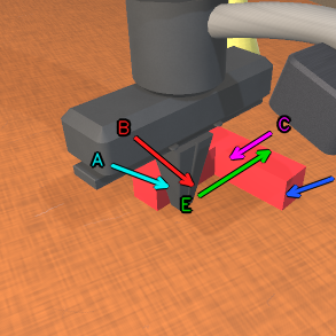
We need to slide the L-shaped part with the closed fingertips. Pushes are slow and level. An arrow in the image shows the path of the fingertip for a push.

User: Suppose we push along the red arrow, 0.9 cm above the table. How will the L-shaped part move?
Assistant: It slides, and turns counterclockwise by about 25° (seen from above).
